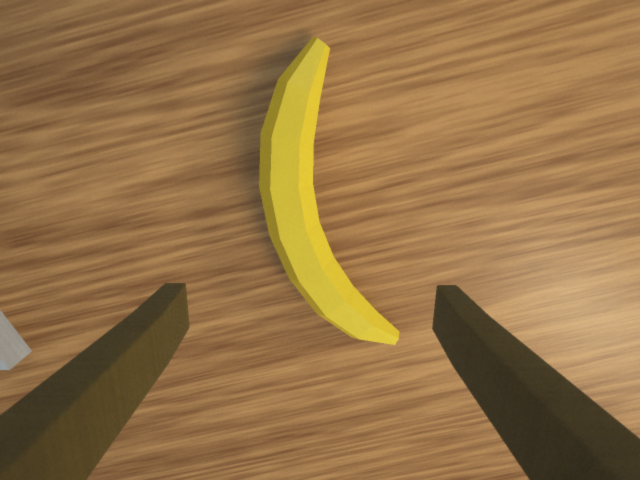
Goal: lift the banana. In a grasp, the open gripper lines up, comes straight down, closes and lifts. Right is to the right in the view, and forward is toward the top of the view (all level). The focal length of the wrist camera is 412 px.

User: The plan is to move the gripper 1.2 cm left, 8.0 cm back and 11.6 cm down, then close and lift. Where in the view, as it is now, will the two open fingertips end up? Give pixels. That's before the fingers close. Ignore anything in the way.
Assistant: (236, 338) and (352, 338)

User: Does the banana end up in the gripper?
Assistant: No

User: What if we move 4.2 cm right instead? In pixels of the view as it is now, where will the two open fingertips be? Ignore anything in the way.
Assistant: (333, 305) and (577, 306)

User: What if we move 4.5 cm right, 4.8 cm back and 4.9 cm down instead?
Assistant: (333, 354) and (495, 355)
